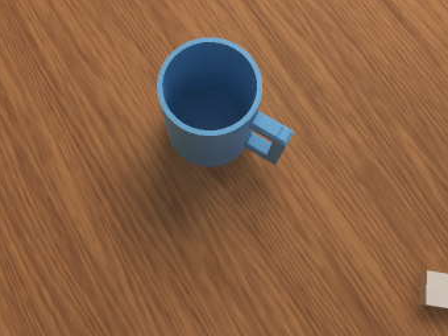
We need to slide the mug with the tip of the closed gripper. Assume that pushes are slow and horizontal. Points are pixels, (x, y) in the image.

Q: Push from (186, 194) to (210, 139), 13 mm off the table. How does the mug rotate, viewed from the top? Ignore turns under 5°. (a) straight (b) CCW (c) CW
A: a
